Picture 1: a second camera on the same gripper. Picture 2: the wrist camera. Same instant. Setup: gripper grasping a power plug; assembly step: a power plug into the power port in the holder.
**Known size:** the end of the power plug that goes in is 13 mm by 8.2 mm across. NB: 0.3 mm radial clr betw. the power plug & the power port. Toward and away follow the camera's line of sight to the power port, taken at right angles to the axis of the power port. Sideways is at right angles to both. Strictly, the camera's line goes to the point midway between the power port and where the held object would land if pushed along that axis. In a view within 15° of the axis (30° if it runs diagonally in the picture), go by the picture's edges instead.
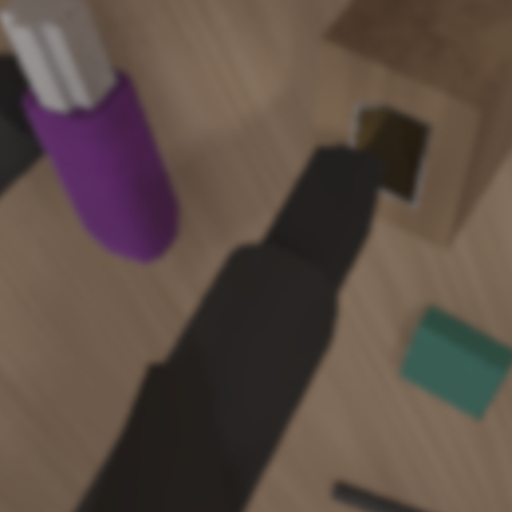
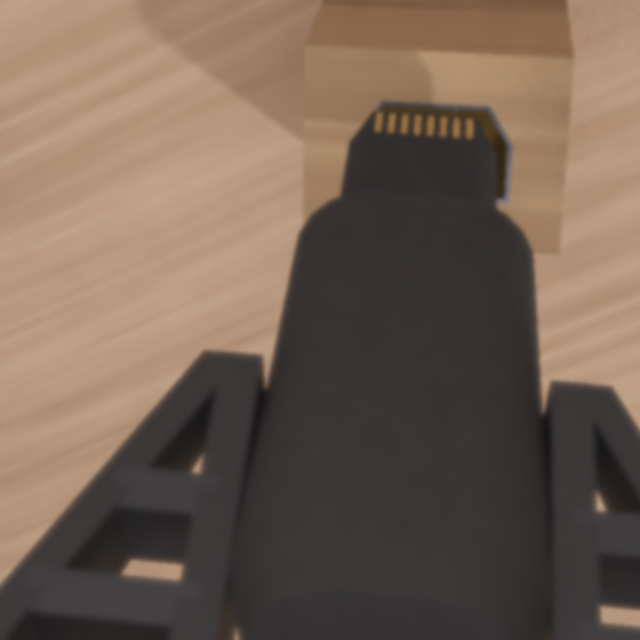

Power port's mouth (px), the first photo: (387, 151)
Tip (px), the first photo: (346, 184)
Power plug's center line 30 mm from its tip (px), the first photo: (233, 386)
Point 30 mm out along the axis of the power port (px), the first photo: (254, 338)
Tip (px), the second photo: (421, 155)
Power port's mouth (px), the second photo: (433, 151)
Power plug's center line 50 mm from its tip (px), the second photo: (392, 551)
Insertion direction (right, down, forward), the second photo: [0.12, -0.34, 0.93]
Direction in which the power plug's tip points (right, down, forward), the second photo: [0.10, -0.44, 0.89]
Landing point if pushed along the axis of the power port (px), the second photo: (425, 130)
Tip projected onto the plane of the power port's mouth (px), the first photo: (371, 149)
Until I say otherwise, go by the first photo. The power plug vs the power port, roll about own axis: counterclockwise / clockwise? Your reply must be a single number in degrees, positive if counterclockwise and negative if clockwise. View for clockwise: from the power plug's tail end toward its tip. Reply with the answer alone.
-2
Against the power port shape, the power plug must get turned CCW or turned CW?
CCW
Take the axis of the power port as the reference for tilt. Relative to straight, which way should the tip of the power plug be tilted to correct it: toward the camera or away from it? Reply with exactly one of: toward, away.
toward
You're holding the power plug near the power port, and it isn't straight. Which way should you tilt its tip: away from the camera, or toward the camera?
toward
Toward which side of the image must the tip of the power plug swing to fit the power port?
Right
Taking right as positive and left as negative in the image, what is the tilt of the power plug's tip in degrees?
-5°
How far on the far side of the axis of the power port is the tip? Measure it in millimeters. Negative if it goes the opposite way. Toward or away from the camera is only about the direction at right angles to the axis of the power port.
+1
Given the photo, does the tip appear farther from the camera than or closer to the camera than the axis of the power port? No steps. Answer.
Farther
